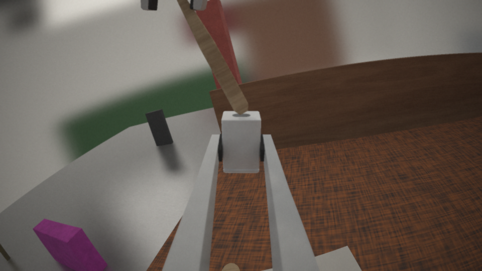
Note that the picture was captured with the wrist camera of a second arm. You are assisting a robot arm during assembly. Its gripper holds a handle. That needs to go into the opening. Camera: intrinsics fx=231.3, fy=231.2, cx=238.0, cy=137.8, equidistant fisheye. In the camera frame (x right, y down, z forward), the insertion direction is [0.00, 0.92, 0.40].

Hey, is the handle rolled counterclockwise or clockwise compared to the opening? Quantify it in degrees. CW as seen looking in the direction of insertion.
Can't tell exactly from this view: probably between 4.0° clockwise and 26.0° counterclockwise. A closer look or another angle would help.
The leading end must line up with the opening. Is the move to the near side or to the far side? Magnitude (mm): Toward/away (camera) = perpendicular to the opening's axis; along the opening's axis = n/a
4.0 mm to the far side
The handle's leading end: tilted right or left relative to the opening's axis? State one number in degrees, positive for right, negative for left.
28.0
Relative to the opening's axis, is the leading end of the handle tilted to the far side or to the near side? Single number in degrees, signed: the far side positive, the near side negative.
-8.3
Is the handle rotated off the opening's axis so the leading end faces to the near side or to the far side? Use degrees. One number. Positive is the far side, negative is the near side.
-8.3
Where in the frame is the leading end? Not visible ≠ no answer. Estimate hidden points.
[244, 112]
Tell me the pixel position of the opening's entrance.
[241, 115]
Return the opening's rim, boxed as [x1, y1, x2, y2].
[232, 113, 250, 116]
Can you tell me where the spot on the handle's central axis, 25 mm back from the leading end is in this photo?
[225, 78]
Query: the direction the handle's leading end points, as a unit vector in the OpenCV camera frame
[0.47, 0.85, 0.23]
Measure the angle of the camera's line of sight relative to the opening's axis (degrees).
72.1
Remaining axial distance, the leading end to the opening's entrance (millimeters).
3.1 mm
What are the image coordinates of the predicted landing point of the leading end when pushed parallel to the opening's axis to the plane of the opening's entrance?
[244, 117]
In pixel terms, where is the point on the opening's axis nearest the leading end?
[241, 110]
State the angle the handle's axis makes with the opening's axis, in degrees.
29.1
